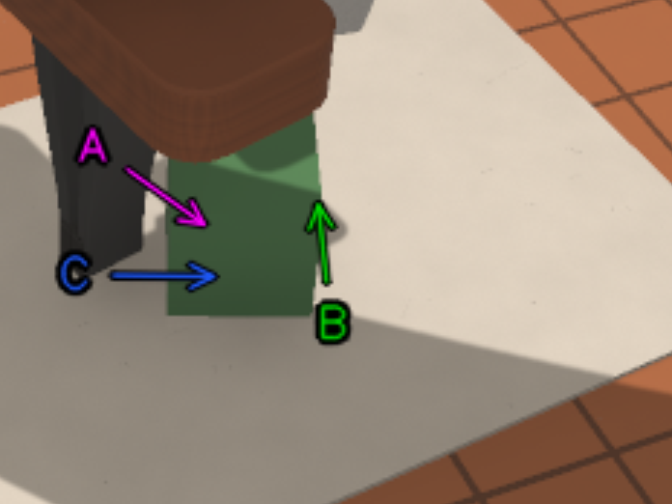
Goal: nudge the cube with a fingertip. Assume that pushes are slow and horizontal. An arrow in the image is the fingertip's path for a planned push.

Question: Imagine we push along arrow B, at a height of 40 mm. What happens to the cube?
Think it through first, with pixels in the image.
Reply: The push goes from [326, 282] to [318, 205].
In the image, it goes mostly up.
The center of mass is at [240, 214]. Projected to the push's height, it's at [242, 183].
The push's line passes right of the center of mass.
Pushing up, right of the center of mass, turns it counterclockwise.
Answer: It slides, and turns counterclockwise by about 30° (seen from above).
